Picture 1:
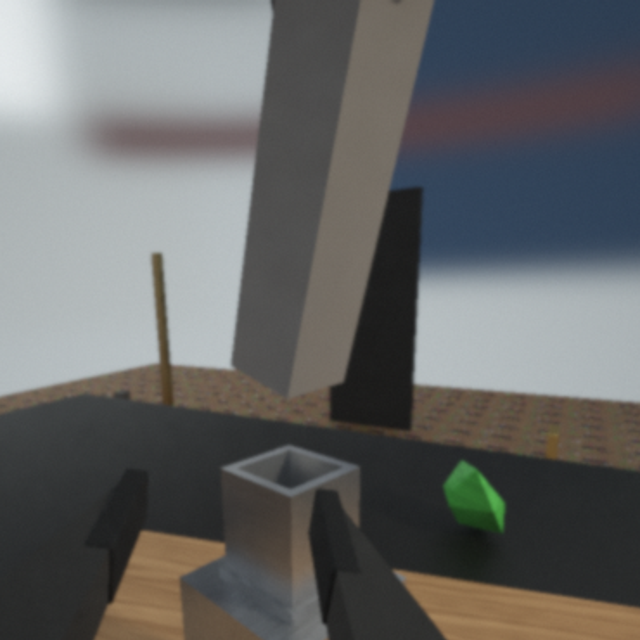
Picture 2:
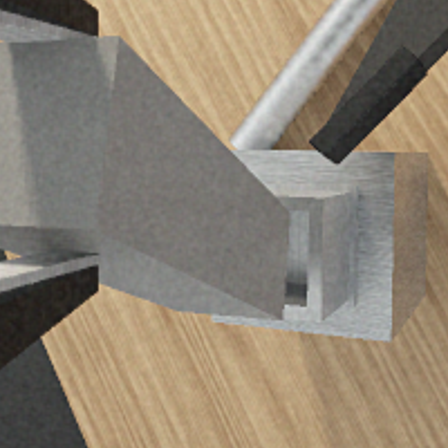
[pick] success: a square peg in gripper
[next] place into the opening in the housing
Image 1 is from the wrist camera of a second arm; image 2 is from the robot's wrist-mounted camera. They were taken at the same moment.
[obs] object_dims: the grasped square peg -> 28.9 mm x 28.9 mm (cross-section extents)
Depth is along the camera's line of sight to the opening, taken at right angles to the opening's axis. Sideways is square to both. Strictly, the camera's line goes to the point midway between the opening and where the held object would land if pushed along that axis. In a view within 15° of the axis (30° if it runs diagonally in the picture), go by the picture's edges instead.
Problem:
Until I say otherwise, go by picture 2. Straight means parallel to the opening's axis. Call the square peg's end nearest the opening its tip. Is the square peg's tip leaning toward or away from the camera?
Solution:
It's leaning away from the camera.
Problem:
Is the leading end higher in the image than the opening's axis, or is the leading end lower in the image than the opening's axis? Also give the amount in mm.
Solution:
Higher, 1 mm
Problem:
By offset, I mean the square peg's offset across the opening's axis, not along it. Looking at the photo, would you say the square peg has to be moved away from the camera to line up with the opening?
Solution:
Yes
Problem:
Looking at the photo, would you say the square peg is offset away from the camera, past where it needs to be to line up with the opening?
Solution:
No
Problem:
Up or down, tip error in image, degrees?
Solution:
Down 14.1°
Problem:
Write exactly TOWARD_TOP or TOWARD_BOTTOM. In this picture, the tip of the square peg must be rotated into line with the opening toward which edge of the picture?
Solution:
TOWARD_TOP
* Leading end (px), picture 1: (286, 373)
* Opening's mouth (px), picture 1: (289, 467)
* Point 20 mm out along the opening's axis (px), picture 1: (289, 417)
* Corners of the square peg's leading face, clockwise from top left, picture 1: (230, 365), (286, 353), (343, 382), (287, 399)
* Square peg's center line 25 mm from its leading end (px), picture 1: (299, 306)
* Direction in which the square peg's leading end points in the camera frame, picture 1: [-0.14, 0.88, 0.46]
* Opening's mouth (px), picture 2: (261, 255)
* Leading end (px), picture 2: (234, 262)
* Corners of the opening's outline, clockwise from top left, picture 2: (217, 206), (308, 211), (307, 307), (216, 297)
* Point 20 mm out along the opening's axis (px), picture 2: (241, 263)
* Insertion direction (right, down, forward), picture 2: [0.44, 0.00, 0.90]
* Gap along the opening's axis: 37 mm
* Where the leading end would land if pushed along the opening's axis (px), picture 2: (271, 248)
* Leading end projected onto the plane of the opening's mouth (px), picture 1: (288, 471)
